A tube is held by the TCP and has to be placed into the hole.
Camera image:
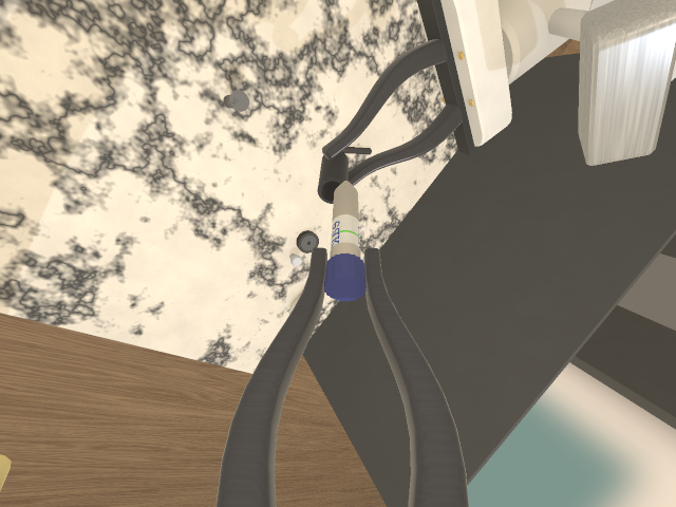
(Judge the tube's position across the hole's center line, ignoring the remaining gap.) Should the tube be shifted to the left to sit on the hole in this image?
Yes
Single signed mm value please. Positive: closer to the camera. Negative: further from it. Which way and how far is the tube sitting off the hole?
10
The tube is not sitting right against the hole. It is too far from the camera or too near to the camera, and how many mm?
Too near to the camera, by 10 mm.
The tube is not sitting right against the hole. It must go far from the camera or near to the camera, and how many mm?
Far from the camera, by 10 mm.
